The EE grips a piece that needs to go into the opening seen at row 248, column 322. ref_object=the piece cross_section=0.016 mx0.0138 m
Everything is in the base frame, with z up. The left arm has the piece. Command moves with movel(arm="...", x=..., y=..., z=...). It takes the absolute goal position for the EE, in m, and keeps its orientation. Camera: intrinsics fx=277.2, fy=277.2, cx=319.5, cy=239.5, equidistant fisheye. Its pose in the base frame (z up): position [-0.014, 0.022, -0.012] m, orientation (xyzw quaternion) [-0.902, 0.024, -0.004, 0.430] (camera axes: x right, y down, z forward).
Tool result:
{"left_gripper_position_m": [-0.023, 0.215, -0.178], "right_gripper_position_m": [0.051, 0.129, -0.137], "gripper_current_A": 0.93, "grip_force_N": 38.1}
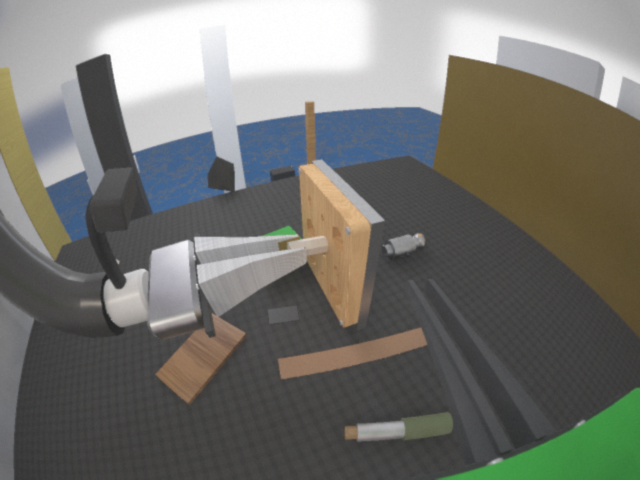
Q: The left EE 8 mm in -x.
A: movel(arm="left", x=-0.031, y=0.215, z=-0.178)
